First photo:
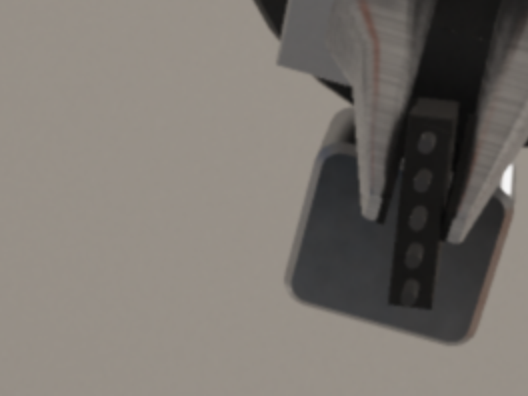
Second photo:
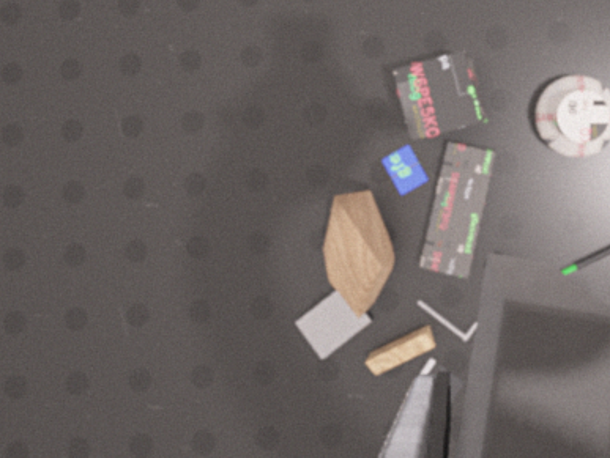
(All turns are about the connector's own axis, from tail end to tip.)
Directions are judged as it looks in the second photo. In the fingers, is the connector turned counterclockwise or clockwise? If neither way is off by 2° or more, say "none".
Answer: clockwise
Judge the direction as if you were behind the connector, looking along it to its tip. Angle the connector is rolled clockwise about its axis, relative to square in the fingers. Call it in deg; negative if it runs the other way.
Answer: 9
